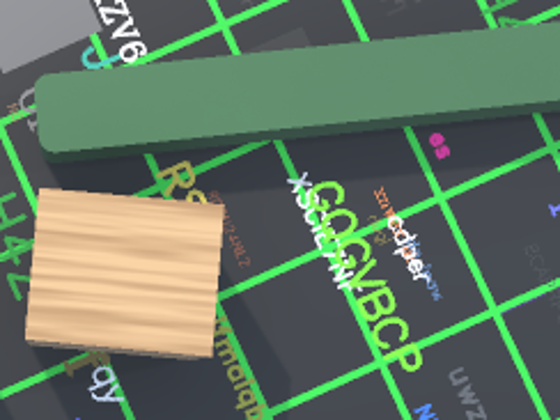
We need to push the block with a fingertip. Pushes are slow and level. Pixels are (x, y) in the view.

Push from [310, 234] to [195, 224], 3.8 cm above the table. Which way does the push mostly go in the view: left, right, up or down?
left

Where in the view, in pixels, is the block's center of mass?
[119, 280]

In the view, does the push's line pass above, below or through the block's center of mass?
Above it

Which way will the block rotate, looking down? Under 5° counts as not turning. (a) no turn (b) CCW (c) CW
b
